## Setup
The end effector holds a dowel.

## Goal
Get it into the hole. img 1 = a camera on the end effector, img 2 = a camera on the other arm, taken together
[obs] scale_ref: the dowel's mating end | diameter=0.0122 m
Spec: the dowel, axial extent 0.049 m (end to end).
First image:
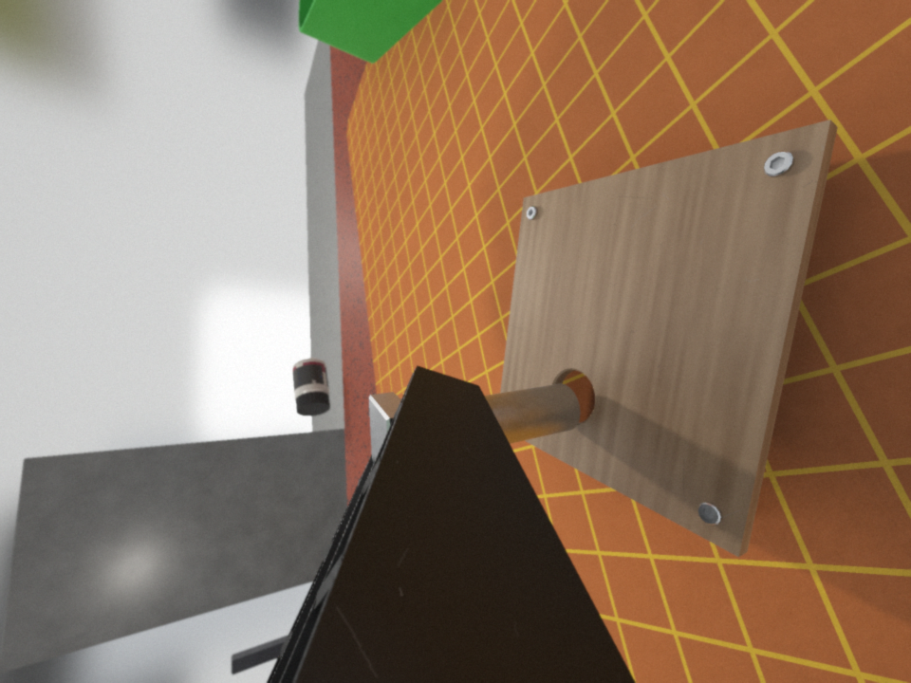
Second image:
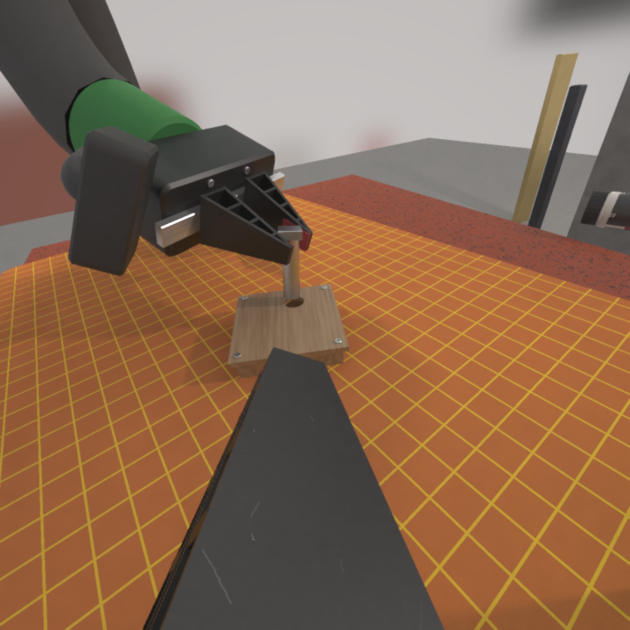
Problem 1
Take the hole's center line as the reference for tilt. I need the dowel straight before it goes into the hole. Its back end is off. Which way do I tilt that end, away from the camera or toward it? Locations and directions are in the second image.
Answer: Toward the camera.
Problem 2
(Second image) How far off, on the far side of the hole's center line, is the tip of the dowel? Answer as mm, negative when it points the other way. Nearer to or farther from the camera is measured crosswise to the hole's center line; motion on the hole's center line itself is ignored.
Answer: +2.4
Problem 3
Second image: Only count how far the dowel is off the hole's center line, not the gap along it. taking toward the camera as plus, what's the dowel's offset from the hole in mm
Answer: -2.4 mm
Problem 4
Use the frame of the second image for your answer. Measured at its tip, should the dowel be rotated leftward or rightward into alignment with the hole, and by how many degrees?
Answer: Rightward, 6.5°
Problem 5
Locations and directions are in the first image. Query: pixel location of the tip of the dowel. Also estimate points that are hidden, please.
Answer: (563, 406)
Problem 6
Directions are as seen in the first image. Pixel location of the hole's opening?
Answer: (571, 396)
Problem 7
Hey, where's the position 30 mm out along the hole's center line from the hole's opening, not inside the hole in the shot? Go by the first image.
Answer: (480, 402)
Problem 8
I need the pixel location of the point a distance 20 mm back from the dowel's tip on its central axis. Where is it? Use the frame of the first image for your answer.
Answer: (497, 419)
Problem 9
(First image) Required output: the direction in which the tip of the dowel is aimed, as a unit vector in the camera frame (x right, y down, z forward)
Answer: [0.91, -0.08, 0.42]
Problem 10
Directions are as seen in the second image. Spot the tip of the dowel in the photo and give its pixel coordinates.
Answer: (291, 295)
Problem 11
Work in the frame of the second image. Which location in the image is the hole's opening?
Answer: (294, 301)
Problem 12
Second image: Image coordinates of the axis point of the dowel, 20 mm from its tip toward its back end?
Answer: (290, 269)
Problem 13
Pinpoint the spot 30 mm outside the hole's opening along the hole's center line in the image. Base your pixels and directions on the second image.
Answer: (288, 264)
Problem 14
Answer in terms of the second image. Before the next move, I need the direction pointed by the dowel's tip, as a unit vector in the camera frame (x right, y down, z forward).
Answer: [0.00, 0.88, 0.47]
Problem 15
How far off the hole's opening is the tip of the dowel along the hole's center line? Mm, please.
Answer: 3.8 mm
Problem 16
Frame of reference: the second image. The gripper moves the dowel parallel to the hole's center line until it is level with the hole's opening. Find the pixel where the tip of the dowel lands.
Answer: (292, 300)
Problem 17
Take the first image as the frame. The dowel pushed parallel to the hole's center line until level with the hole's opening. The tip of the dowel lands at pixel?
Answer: (573, 406)
